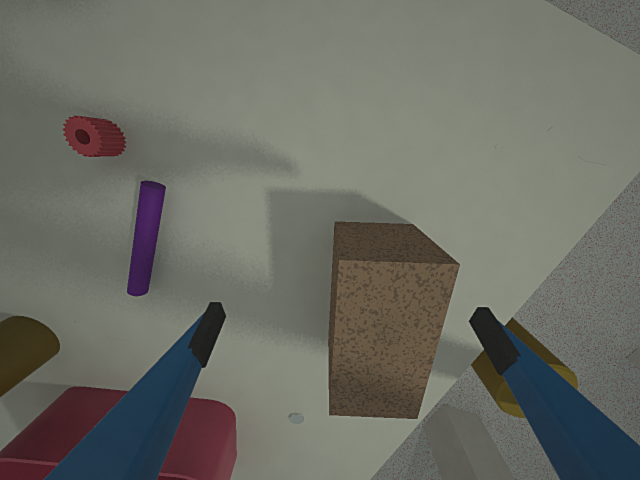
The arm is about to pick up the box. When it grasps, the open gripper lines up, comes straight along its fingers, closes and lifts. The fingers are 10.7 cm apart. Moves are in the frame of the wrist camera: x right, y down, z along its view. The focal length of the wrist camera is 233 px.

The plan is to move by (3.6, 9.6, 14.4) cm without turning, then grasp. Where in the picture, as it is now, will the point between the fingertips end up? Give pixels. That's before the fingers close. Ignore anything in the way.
(364, 361)

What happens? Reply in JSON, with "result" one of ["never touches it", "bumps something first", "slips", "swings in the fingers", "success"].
{"result": "success"}
